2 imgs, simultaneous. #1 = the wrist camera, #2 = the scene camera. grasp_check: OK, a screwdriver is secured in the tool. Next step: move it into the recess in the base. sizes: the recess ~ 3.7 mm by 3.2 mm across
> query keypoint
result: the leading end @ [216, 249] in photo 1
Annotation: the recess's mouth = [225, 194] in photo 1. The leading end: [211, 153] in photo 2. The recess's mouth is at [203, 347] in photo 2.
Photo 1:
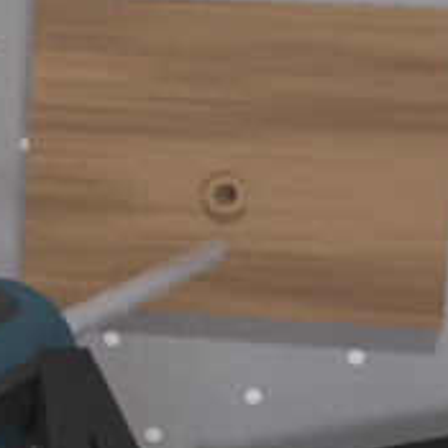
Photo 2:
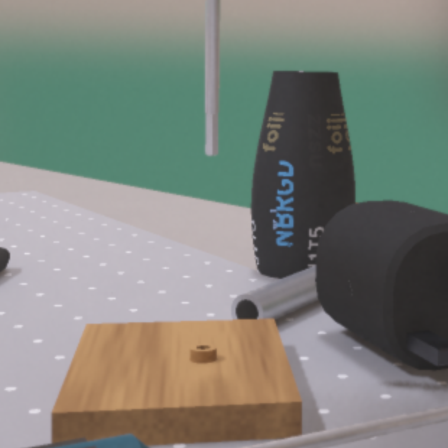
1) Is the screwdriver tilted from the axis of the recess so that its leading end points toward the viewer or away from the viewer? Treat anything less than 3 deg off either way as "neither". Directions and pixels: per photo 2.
away

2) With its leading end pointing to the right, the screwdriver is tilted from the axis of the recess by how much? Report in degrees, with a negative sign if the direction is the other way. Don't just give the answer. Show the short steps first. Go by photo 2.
Leading end at [211, 153]
30 mm back along its center line: [212, 24]
If it were straight, that would be at [212, 21]
The difference has a component of 0.2 px to the right
At about 4.59 px/mm, that's 0.2 / 4.59 = 0.0 mm
Its rear end leans asin(0.0 / 30) = 0° that way
Answer: 0

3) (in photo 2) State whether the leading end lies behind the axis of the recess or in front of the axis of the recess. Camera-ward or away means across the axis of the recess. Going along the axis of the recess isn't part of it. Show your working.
Leading end at [211, 153], recess at [203, 347]
Gap along the axis ≈ 46.0 mm
Pushed straight in, it lands at [210, 349]
Its miss has a component of 2.2 px toward the viewer
Scale that way ≈ 1.24 px/mm
Offset = 2.2 / 1.24 = 1.8 mm
Answer: in front

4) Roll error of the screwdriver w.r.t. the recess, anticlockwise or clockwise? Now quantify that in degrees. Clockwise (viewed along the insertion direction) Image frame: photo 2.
Can't tell exactly from this view: probably between 17 deg clockwise and 13 deg anticlockwise. A closer look or another angle would help.
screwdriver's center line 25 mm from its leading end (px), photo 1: [162, 277]
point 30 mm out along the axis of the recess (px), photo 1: [229, 221]
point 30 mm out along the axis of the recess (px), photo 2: [203, 221]
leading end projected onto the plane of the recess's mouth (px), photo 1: [213, 204]

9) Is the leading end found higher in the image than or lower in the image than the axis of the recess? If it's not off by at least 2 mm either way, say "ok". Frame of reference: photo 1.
ok

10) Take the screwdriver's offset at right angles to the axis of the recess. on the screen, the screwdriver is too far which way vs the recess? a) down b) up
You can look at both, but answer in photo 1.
a

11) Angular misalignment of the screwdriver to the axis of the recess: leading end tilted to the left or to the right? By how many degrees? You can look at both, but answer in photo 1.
right, 15 deg

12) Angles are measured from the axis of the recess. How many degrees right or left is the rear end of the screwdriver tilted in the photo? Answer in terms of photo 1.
15° left.
